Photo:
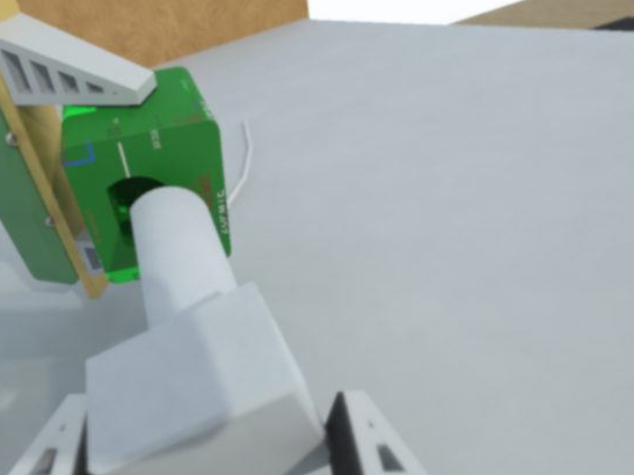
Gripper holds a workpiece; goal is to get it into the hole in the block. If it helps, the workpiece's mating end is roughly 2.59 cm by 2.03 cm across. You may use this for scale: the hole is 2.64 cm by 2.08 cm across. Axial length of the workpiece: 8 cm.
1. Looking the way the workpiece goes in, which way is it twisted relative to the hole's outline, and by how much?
Counterclockwise, 18°
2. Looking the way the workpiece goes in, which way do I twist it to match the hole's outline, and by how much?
Clockwise, 18°
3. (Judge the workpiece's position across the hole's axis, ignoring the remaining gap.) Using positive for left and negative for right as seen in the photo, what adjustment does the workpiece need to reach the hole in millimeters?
+8.4 mm
